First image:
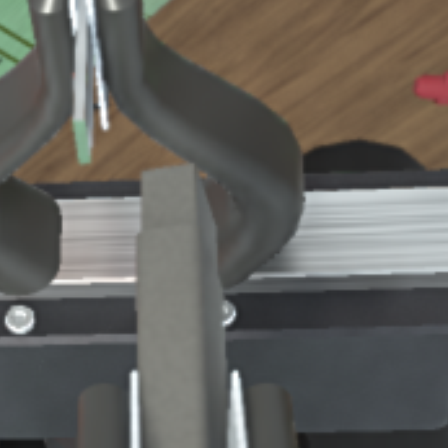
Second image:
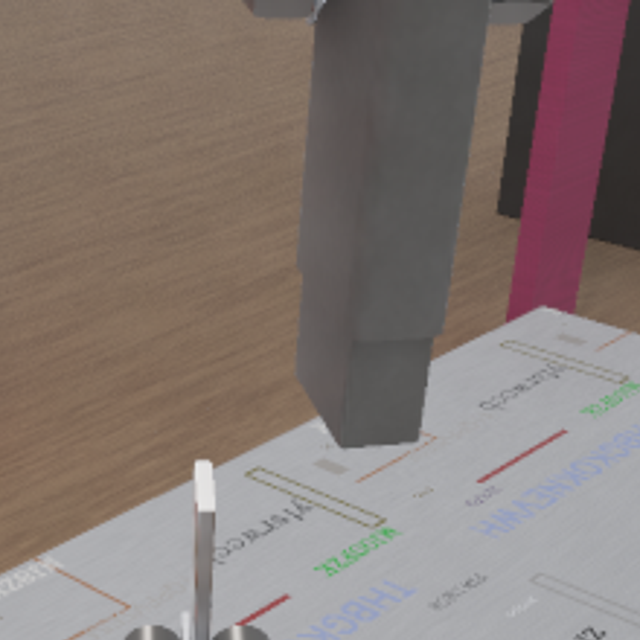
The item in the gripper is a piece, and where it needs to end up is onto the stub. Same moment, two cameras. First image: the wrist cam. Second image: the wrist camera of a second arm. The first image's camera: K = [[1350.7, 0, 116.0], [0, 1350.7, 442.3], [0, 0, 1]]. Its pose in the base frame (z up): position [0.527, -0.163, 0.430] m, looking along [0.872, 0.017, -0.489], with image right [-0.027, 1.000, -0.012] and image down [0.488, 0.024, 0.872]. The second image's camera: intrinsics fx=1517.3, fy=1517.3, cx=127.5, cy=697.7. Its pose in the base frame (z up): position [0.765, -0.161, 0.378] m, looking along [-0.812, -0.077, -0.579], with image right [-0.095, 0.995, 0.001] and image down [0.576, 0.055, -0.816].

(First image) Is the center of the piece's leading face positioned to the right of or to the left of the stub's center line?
Right

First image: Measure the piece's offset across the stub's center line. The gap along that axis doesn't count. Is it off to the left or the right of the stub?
right

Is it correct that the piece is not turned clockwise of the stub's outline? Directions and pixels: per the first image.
Yes

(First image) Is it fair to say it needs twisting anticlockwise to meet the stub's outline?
No

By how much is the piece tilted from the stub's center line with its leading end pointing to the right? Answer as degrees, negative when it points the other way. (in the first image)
-0.5
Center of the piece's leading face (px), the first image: [179, 199]
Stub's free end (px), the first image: [82, 142]
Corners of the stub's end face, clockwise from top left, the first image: [72, 120], [85, 120], [91, 163], [79, 163]
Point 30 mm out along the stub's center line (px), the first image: [76, 357]
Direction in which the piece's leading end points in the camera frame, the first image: [0.00, -0.89, 0.45]
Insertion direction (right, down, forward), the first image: [0.01, -0.89, 0.45]
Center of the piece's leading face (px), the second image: [354, 408]
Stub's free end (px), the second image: [204, 485]
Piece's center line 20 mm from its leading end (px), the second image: [382, 155]
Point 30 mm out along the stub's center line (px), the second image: [217, 118]
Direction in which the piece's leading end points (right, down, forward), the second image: [-0.01, 0.79, 0.61]
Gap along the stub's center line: 7.9 mm
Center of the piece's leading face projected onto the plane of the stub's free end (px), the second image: [345, 494]
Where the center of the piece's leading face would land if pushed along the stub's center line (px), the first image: [178, 146]

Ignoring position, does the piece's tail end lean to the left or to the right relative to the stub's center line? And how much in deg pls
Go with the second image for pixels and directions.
0.5° right
